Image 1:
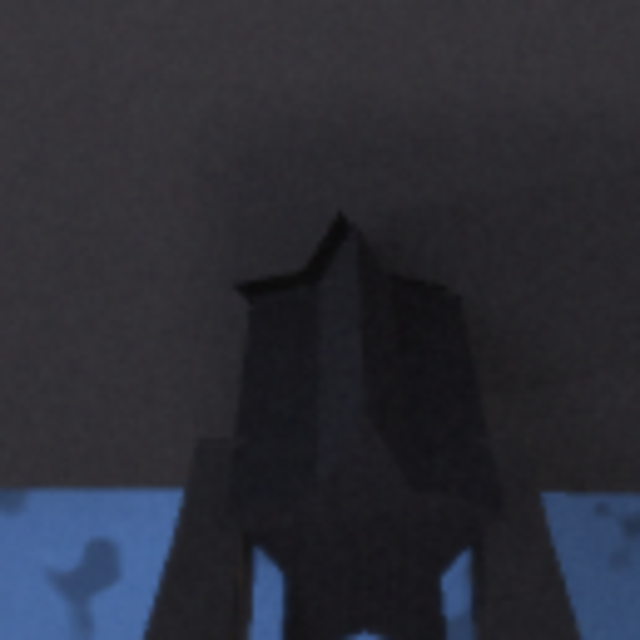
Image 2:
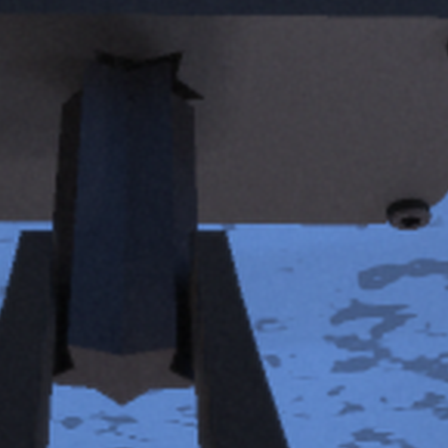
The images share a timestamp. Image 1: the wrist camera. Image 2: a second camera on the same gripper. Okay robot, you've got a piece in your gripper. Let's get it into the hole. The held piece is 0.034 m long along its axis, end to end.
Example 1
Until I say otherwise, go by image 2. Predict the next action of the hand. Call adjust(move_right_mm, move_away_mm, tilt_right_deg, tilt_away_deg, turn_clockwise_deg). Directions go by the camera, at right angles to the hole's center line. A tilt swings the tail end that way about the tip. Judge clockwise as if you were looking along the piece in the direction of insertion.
adjust(1.4, 0.2, 1, 0, 1)
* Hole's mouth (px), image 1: [339, 319]
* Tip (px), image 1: [355, 329]
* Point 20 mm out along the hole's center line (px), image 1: [336, 433]
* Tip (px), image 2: [127, 93]
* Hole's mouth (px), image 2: [137, 85]
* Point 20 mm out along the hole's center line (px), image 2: [139, 231]
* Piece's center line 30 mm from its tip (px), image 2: [122, 332]
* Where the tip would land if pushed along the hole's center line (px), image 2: [127, 84]
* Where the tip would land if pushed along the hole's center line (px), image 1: [355, 322]
